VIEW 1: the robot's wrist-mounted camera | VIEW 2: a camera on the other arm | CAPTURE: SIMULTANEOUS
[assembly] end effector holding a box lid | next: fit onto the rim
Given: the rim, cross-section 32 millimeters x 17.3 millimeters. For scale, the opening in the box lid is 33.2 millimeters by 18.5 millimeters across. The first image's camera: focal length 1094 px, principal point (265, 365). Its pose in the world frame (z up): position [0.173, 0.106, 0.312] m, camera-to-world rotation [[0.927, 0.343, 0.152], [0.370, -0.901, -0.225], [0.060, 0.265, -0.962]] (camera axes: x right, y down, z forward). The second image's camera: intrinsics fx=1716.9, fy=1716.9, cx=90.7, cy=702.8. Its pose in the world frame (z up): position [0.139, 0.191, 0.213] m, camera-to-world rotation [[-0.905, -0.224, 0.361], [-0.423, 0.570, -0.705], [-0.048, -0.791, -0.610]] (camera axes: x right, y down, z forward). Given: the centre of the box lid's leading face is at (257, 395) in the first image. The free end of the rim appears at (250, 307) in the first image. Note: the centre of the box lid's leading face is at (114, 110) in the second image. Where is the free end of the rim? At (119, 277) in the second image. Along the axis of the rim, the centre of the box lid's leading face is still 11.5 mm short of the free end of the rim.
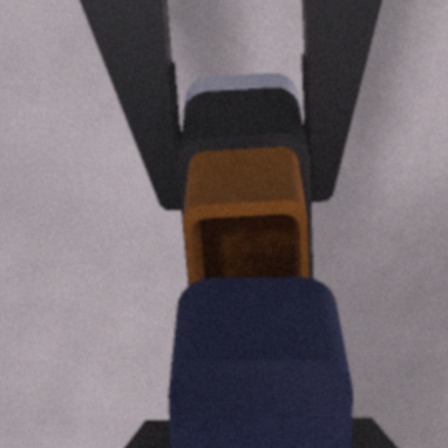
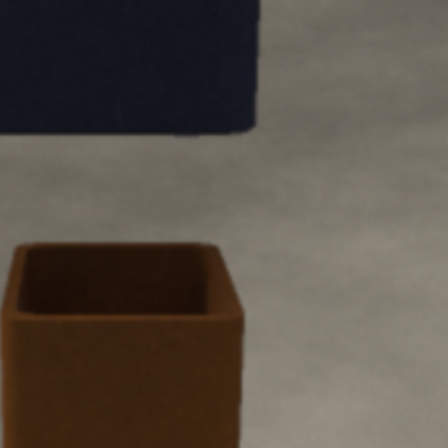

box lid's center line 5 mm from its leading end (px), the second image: (115, 43)
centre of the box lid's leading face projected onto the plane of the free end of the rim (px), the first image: (255, 356)
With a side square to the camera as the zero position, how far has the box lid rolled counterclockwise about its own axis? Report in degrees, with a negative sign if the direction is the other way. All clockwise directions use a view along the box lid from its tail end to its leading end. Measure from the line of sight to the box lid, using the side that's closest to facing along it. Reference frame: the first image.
-1.8
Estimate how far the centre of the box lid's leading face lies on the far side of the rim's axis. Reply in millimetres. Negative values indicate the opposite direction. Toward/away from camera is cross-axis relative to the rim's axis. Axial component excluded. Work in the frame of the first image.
8.1
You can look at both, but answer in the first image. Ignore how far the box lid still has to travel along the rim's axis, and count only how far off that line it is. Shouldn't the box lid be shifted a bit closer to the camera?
Yes
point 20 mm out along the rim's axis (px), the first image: (252, 374)
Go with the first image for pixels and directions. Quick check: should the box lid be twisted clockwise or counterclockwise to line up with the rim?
counterclockwise
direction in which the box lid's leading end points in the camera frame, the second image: [0.00, 0.91, 0.41]
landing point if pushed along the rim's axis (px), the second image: (113, 258)
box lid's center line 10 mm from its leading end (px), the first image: (258, 433)
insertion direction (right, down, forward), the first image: [-0.03, -0.48, 0.88]
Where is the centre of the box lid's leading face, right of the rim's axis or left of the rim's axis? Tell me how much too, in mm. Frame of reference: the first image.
right, 0.6 mm
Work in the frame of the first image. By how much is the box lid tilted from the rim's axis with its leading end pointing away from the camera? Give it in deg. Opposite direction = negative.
-0.1
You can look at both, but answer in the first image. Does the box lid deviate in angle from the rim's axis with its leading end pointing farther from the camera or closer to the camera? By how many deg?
closer, 0.1°
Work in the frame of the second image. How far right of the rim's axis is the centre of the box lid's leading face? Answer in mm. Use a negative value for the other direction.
-0.4
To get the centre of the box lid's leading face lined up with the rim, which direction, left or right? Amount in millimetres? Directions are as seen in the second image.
right, 0.4 mm
